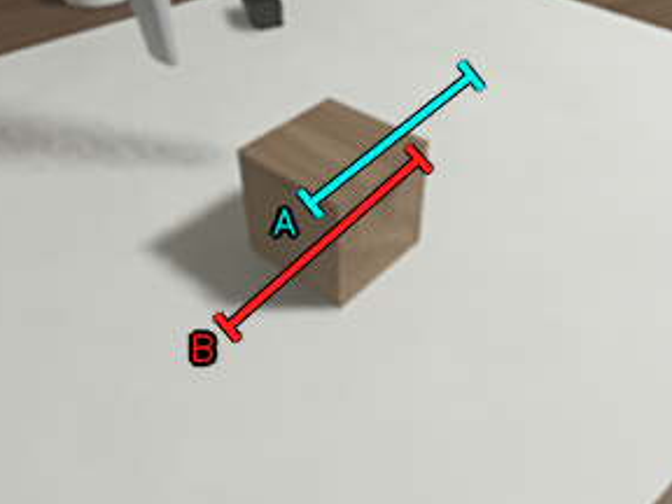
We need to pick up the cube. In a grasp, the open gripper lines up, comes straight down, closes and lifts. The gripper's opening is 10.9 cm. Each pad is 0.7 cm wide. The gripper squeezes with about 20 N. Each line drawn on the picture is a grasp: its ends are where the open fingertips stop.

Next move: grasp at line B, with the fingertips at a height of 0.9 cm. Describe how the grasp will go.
It's held firmly, and lifts cleanly.
